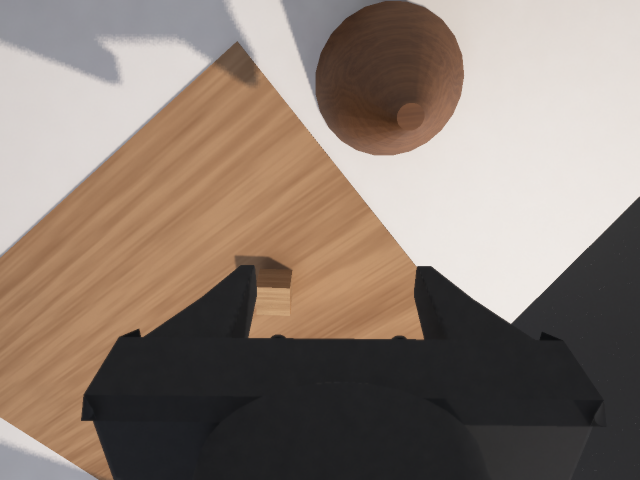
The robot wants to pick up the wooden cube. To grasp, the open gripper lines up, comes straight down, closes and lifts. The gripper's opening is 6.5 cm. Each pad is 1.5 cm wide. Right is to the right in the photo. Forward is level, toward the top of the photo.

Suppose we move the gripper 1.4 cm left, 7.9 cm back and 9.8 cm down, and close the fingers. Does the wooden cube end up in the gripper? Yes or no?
No
